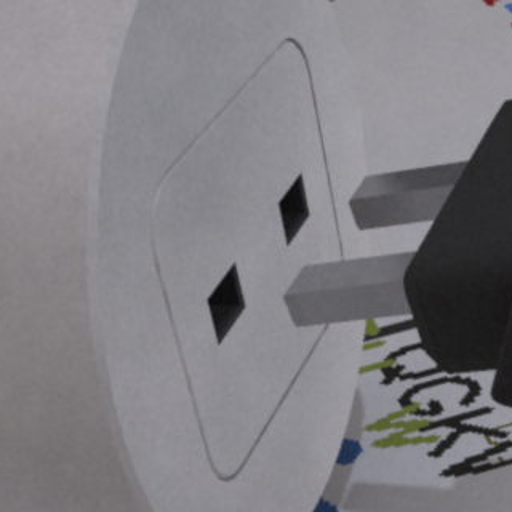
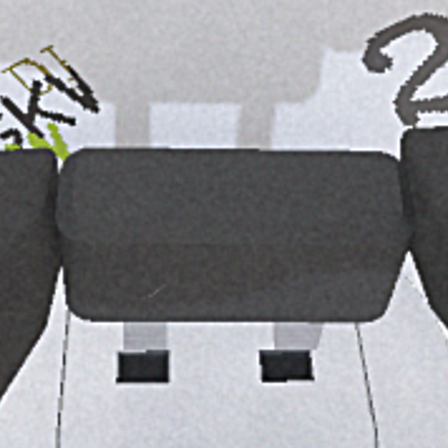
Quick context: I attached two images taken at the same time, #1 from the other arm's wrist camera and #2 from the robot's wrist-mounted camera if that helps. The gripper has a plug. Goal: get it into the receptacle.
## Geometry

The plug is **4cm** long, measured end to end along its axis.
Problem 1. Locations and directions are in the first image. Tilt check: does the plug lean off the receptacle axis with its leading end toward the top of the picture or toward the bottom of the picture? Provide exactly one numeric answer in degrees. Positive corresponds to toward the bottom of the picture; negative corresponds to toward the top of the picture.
8

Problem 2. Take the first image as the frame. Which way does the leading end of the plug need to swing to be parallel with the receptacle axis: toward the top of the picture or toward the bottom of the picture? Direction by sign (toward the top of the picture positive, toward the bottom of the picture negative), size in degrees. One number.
8

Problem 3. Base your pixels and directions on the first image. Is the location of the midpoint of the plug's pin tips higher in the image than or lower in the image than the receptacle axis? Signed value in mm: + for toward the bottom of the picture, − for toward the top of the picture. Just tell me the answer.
-1.0

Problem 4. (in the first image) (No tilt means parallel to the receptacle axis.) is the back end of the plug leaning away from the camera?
no

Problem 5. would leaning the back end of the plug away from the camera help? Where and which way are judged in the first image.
yes
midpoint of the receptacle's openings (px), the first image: (262, 254)
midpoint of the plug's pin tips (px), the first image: (329, 247)
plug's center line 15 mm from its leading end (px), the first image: (451, 231)
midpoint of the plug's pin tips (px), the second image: (220, 338)
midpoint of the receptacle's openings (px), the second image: (215, 366)
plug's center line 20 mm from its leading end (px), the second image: (228, 269)
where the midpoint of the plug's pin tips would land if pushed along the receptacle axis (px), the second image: (217, 373)
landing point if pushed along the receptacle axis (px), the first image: (259, 245)
